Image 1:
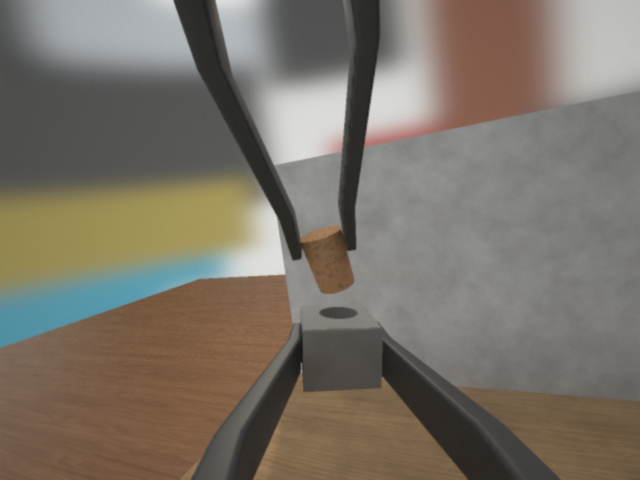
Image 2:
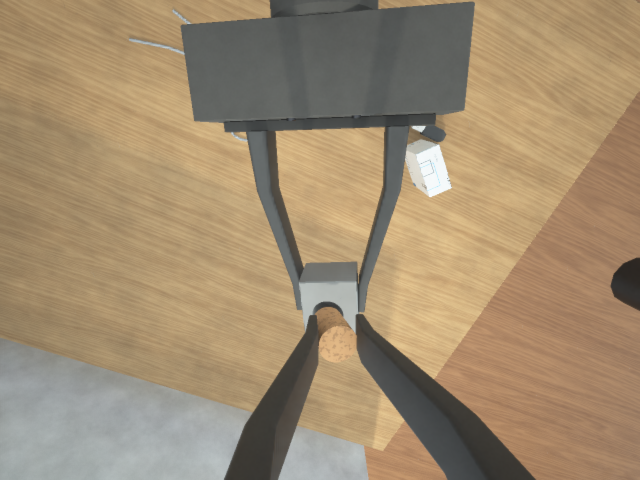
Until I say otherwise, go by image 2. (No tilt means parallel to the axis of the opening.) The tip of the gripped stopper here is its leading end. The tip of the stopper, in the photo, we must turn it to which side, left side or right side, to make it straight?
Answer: right

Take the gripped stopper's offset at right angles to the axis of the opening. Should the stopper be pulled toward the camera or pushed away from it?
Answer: pushed

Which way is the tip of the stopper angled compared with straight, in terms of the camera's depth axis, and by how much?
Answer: Away from the camera, 12°
